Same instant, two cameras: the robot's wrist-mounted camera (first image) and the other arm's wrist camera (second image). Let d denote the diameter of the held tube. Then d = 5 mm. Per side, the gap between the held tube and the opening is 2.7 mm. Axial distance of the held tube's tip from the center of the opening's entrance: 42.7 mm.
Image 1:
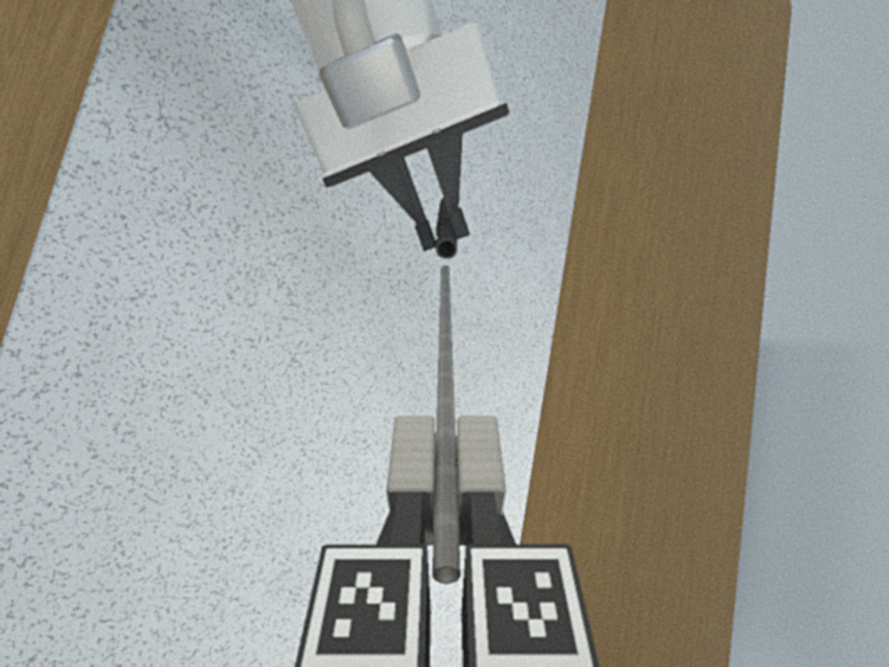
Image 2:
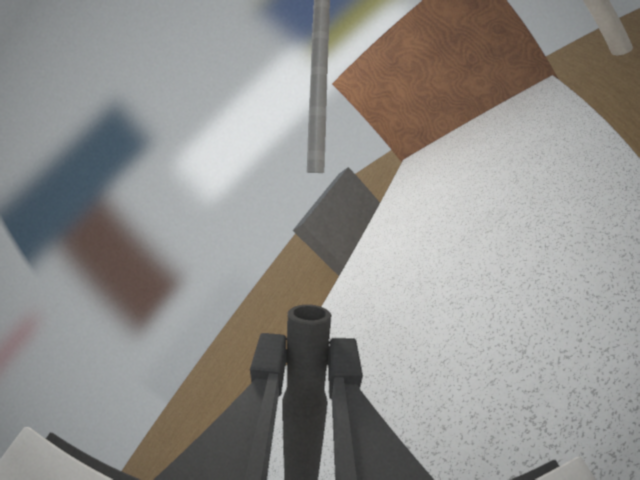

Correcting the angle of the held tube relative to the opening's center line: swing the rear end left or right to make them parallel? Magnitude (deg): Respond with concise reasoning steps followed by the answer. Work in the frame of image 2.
Tip at (315,172)
50 mm back along its center line: (321,18)
If it were straight, that would be at (326,20)
The difference has a component of 5.1 px left
At about 3.26 px/mm, that's 5.1 / 3.26 = 1.6 mm
Its rear end leans asin(1.6 / 50) = 2° that way, so its tip points right
Answer: Right, 2 degrees
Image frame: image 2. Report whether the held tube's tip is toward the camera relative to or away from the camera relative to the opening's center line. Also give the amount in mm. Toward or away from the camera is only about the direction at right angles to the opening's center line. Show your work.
Image 2: tip at (315,172), opening at (309,312)
Image 1: tip at (445,269), opening at (446,248)
Let g be the gap along the axis, d the offset away from image 2's camera, and s the offset to the right in image 2
s ≈ -0.7 mm
In image 2 it looks 37.6 mm out along the axis: 0.9 g + 0.43 d = 37.6
In image 1 it looks 10.7 mm out along the axis: 0.3 g + 0.88 d + 0.38 s = 10.7
Solving: g = 42.8 mm, d = -2.1 mm
Answer: Toward, 2.1 mm
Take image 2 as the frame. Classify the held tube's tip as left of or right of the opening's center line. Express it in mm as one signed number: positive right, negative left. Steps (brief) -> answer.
Tip at (315,172), opening at (309,312)
Gap along the axis ≈ 42.7 mm
Pushed straight in, it lands at (307,315)
Its miss has a component of 2.3 px left
Scale that way ≈ 3.21 px/mm
Offset = 2.3 / 3.21 = 0.7 mm
Answer: -0.7
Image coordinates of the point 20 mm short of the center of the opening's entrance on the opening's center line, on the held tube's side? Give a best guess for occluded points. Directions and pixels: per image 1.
(446,259)
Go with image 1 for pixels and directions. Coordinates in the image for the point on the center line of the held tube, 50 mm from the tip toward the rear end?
(445,307)
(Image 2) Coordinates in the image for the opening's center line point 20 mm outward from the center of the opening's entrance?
(313,251)
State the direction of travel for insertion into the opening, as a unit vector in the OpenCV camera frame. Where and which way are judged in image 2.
[-0.06, 0.98, 0.18]
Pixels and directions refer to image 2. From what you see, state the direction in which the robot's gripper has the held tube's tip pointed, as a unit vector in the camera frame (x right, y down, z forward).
[-0.03, 0.98, 0.20]
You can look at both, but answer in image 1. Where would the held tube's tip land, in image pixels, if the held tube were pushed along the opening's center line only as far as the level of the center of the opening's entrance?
(446,245)
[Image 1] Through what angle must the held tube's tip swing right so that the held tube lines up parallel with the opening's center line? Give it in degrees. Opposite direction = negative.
1
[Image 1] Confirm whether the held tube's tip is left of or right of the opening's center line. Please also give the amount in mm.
Left, 0.2 mm
